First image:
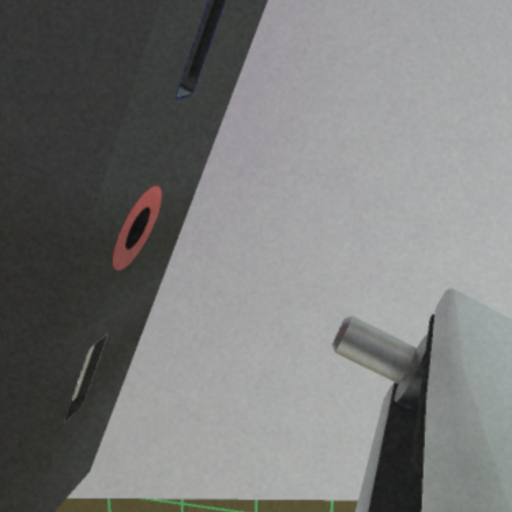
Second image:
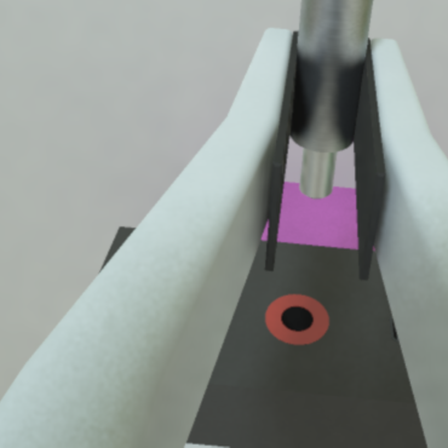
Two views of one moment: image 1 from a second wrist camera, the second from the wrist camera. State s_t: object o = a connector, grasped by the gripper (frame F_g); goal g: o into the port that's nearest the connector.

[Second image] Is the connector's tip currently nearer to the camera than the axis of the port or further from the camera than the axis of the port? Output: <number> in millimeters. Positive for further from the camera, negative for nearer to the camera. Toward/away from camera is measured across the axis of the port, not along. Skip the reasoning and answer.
1.4
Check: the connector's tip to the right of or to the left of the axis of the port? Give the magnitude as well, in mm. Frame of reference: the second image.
0.7 mm right
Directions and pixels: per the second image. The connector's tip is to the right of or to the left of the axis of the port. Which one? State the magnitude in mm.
0.7 mm right
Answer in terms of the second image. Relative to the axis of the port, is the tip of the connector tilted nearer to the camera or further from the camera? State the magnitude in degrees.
1° nearer
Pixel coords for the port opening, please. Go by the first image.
(137, 228)
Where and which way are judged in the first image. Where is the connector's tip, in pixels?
(338, 331)
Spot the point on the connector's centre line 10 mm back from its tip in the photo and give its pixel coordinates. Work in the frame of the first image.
(405, 364)
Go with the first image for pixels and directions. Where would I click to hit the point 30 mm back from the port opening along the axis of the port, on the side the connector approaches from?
(352, 338)
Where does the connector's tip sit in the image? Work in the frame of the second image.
(315, 192)
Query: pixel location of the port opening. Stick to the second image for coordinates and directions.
(297, 318)
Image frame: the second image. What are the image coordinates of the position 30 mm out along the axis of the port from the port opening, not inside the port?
(311, 186)
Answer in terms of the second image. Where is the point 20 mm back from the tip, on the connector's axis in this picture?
(327, 84)
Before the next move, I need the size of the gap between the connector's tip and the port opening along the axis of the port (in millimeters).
27.9
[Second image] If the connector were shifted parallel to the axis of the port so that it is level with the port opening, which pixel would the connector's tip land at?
(301, 313)
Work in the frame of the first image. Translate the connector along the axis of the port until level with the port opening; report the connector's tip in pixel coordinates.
(140, 230)
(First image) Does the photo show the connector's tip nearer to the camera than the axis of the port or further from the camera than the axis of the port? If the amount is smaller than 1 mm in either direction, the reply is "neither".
further
